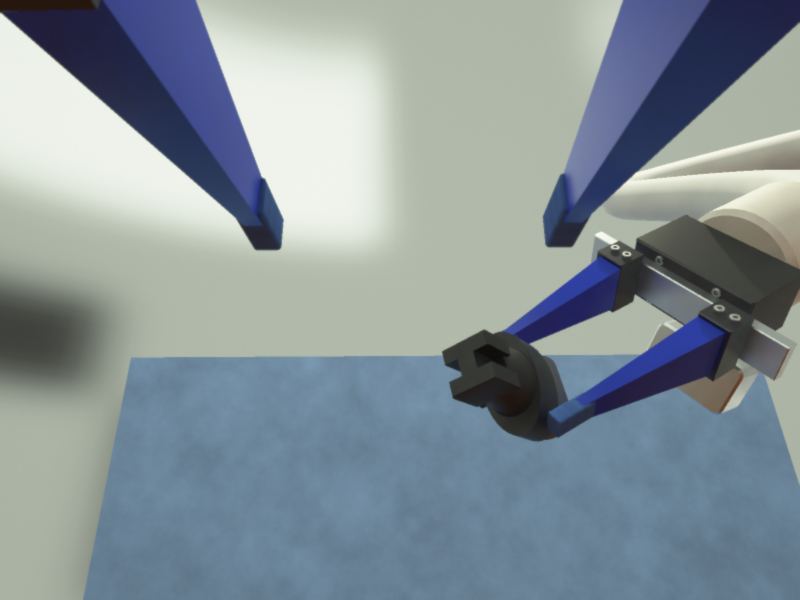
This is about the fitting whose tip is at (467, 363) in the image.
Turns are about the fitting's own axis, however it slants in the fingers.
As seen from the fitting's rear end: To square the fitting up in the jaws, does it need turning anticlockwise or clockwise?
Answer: clockwise
